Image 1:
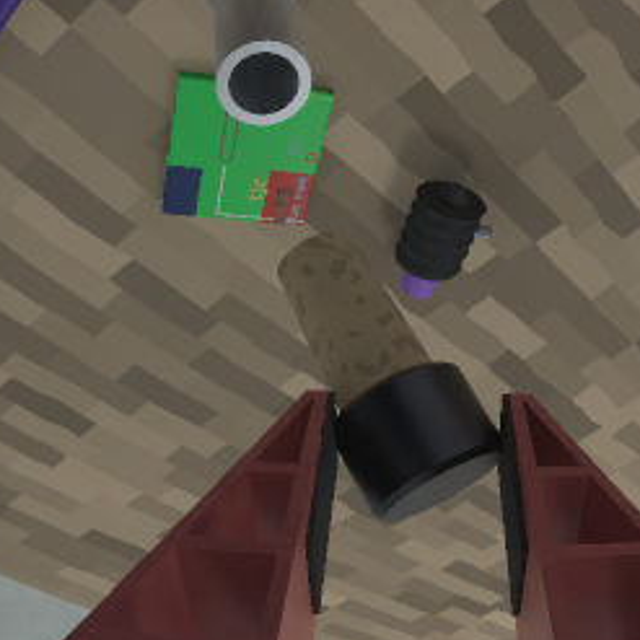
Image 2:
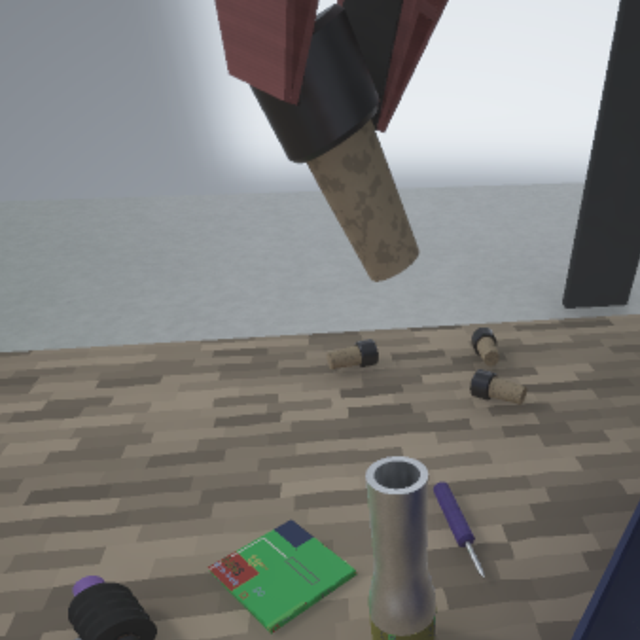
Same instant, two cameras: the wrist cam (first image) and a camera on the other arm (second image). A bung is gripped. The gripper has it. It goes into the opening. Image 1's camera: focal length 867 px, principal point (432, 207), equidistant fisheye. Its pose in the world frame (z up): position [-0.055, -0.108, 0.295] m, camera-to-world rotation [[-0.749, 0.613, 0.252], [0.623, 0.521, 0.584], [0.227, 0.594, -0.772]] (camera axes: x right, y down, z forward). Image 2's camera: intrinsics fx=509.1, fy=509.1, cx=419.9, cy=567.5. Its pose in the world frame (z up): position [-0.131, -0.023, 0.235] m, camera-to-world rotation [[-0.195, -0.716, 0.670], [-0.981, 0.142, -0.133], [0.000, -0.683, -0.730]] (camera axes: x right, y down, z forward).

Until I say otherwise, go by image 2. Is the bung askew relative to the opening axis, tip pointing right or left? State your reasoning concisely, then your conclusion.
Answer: Tip at (394, 264)
30 mm back along its center line: (318, 98)
If it were straight, that would be at (388, 74)
The difference has a component of 70.6 px left
At about 5.66 px/mm, that's 70.6 / 5.66 = 12.5 mm
Its tail end leans asin(12.5 / 30) = 25° that way, so its tip points right
So: right
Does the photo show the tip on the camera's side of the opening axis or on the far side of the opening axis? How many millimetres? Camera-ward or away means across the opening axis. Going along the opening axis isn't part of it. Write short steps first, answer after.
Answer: Image 2: tip at (394, 264), opening at (397, 474)
Image 1: tip at (315, 257), opening at (263, 84)
Let g be the gap along the axis, d the offset away from image 2's camera, and s the offset to the right in image 2
s ≈ 1.3 mm
In image 2 it looks 45.5 mm out along the axis: 0.8 g + 0.59 d = 45.5
In image 1 it looks 3.8 mm across the axis (right is positive): -0.86 d - 0.51 s = 3.8
Solving: g = 60.7 mm, d = -5.2 mm
So: 5.2 mm to the camera's side
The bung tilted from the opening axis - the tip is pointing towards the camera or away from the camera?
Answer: away
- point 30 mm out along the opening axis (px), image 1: (275, 165)
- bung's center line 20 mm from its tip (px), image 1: (378, 372)
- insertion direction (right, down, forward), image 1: [-0.23, -0.59, 0.77]
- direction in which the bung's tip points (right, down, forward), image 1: [-0.48, -0.75, 0.46]
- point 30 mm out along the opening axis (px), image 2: (393, 384)
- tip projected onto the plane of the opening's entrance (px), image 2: (401, 484)
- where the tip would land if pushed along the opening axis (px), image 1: (280, 65)
